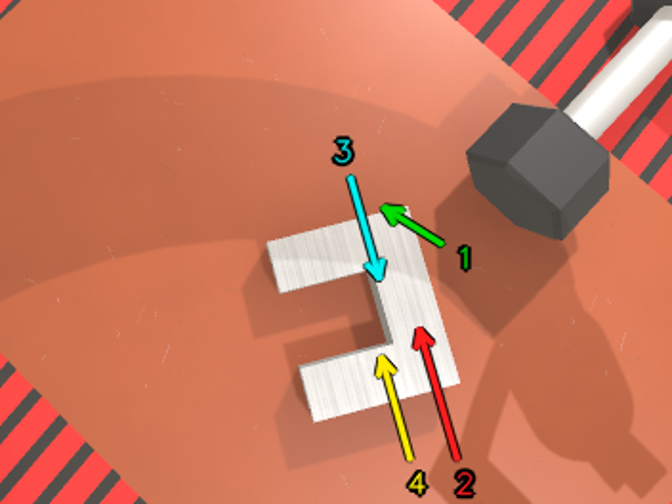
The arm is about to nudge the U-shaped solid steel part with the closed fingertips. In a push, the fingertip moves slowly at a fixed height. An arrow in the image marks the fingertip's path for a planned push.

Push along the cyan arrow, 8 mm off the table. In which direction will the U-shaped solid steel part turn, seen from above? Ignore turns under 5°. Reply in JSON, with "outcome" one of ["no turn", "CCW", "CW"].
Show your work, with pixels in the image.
The push goes from (350, 177) to (379, 277).
In the image, it goes mostly down.
The center of mass is at (368, 309).
The push's line passes right of the center of mass.
Pushing down, right of the center of mass, turns it clockwise.
Answer: {"outcome": "CW"}
